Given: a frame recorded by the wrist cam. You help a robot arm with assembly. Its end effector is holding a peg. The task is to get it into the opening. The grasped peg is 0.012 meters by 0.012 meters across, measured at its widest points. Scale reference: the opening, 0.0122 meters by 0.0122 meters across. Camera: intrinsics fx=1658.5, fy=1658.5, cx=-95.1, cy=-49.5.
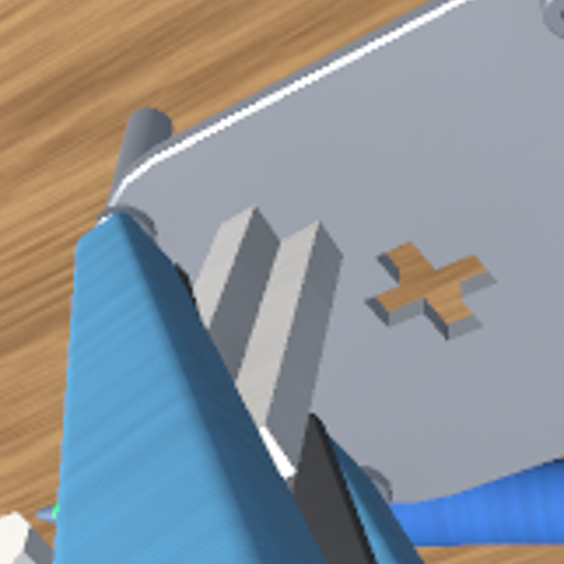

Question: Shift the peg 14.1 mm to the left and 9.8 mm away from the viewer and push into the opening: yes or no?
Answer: No. That move goes the wrong way. Swing the peg's tail end 3 degrees to the right and 19 degrees away from the viewer, pivoting on its tip. Move the peg 14.1 mm to the right and 9.8 mm away from the viewer. Then guide it straight in.
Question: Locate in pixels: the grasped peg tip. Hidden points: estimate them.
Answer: [275, 268]
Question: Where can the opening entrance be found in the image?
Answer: [429, 291]
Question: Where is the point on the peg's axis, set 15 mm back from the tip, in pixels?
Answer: [254, 334]
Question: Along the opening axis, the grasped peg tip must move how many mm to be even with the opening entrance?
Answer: 10.2 mm
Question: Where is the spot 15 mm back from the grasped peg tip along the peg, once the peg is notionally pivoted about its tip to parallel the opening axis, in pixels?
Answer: [261, 386]
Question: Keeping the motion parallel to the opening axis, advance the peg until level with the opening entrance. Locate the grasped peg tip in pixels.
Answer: [283, 198]
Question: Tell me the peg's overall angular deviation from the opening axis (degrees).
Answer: 19
